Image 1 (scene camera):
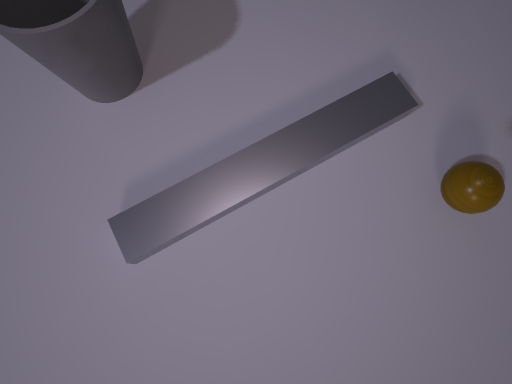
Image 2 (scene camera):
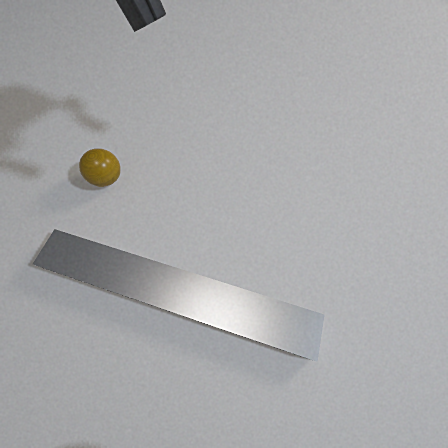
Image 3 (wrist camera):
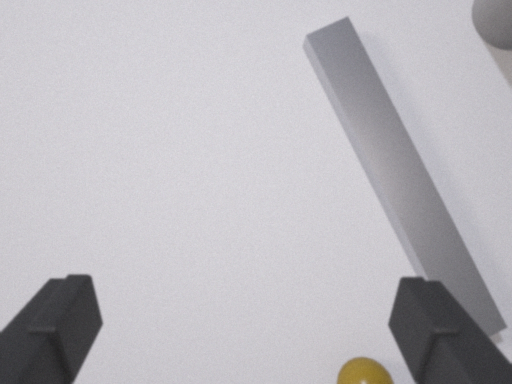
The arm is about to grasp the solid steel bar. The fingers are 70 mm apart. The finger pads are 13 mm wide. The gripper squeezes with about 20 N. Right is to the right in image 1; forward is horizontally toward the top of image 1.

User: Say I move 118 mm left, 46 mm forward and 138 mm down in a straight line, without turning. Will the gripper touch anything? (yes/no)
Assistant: no
